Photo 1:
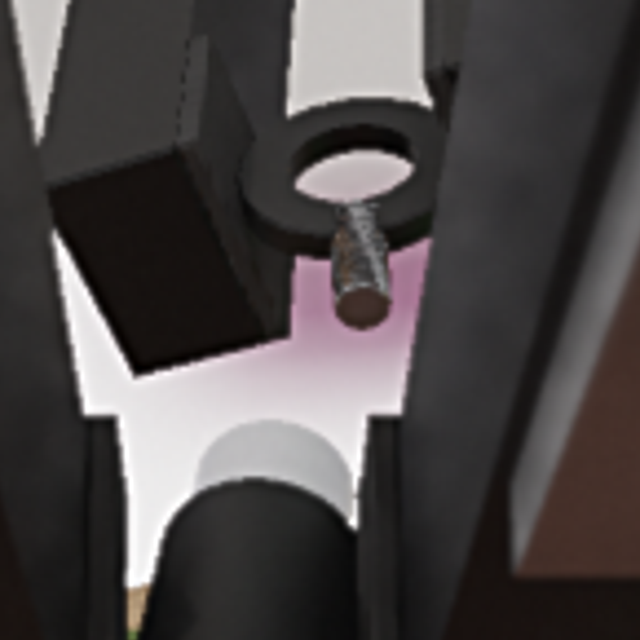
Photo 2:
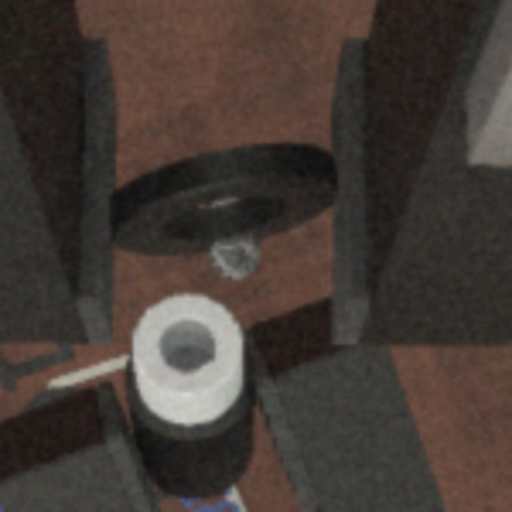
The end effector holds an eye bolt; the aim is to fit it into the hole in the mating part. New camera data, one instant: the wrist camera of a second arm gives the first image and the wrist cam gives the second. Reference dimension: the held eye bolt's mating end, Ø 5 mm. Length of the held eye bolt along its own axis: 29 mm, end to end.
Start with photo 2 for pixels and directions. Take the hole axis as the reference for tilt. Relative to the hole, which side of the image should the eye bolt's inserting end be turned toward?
Left
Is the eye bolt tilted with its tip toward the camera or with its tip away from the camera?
It's tilted 10° with its tip away from the camera.
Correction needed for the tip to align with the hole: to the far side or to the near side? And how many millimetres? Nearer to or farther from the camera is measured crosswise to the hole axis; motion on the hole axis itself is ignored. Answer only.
Far side, 0.4 mm
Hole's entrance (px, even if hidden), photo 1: [274, 485]
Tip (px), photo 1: [362, 308]
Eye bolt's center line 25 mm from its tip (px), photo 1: [351, 137]
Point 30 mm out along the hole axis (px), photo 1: [307, 292]
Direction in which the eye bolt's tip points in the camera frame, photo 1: [0.01, 0.72, -0.69]
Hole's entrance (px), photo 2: [187, 343]
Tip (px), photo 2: [235, 255]
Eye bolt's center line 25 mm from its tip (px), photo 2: [219, 183]
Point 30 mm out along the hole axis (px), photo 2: [178, 227]
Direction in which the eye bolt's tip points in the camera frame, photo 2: [0.07, 0.25, 0.97]
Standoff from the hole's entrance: 24.1 mm
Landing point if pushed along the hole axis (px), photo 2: [236, 345]
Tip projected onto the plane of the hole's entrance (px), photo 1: [342, 466]
